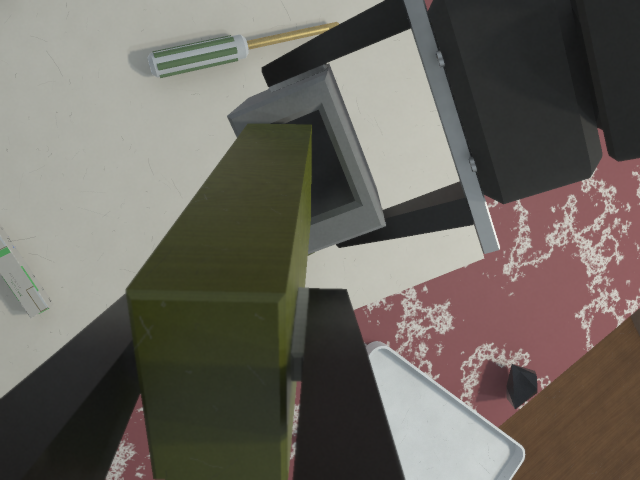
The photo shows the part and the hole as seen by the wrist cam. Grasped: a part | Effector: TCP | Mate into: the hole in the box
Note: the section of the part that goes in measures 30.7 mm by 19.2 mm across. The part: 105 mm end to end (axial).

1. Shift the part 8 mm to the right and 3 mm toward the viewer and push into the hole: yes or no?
No. Turn the part 23 deg anticlockwise, as seen from its tail end. Then make that move, and slide it straight in.
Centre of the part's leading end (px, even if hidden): [280, 172]
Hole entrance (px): [308, 169]
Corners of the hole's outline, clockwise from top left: [258, 135], [318, 110], [355, 202], [298, 224]
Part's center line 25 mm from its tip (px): [272, 198]
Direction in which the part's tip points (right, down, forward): [0.02, -0.40, 0.92]
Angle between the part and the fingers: 0 deg
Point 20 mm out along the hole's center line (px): [304, 188]
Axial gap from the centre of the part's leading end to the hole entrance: 1 mm
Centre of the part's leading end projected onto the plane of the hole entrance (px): [280, 172]
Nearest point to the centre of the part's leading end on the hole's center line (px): [307, 170]
